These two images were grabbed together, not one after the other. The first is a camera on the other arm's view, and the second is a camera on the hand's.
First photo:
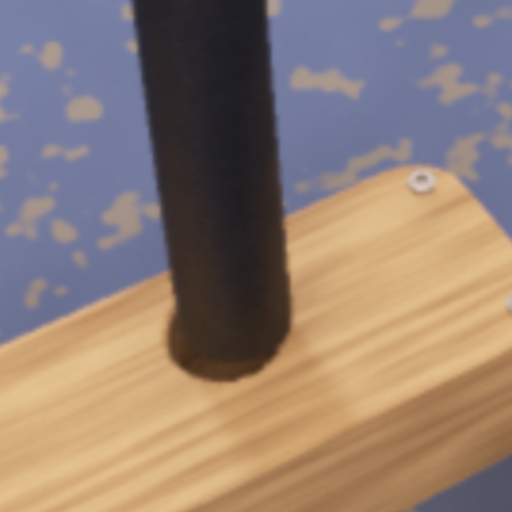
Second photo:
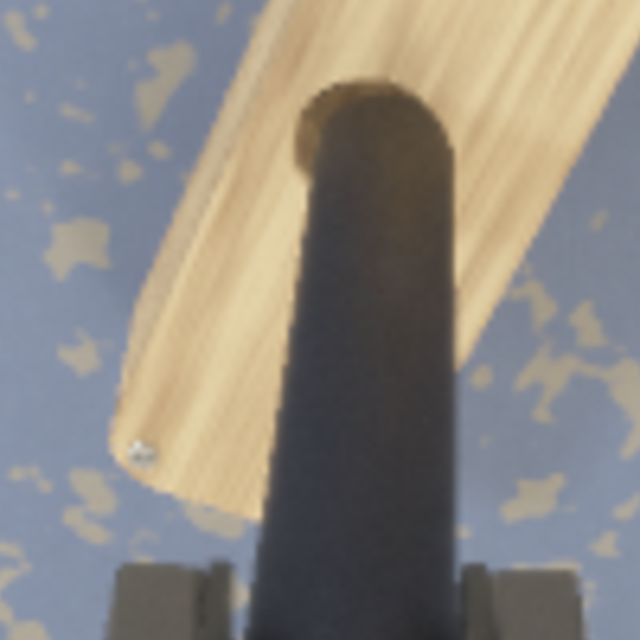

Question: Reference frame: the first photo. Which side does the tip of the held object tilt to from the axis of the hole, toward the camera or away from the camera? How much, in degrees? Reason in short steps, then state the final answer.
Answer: If it were straight, the held object would be seen about 38° from end-on
It's seen about 42° from end-on
Its back end leans 42 - 38 = 4° away from the camera, so its tip points toward the camera
So: Toward, 4°
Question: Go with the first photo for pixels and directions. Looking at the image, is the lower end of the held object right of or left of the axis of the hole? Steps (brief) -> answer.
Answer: Tip at (235, 318), hole at (224, 330)
Gap along the axis ≈ 3.9 mm
Pushed straight in, it lands at (237, 335)
Its miss has a component of 12.9 px right
Scale that way ≈ 6.91 px/mm
Offset = 12.9 / 6.91 = 1.9 mm
So: Right
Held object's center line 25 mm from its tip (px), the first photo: (220, 192)
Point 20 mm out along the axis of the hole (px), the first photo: (208, 242)
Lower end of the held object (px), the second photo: (384, 157)
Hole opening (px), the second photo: (365, 145)
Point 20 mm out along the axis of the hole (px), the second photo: (365, 234)
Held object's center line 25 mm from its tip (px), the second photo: (377, 260)
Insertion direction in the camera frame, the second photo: [0.02, -0.36, 0.93]
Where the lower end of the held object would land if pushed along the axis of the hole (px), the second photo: (383, 141)
